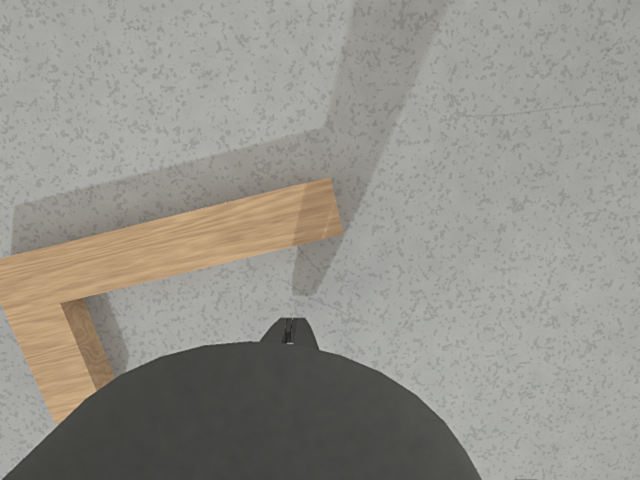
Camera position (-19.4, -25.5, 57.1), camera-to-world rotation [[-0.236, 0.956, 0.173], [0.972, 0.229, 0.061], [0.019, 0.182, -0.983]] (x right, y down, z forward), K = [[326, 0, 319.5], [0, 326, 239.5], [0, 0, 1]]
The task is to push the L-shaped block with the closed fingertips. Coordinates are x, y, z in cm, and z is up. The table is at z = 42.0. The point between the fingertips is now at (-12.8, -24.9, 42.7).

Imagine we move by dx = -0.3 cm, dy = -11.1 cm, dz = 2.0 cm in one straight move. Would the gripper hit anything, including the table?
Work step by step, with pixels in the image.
Path of the gripper's tip: (292, 322) to (10, 277)
Height above the table: 0.7 cm to 2.8 cm
Nothing is in the way.
Answer: No

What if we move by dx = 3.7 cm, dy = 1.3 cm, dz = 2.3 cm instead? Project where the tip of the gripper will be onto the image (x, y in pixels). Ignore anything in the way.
(300, 433)

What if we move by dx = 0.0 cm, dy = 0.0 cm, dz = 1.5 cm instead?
(290, 337)
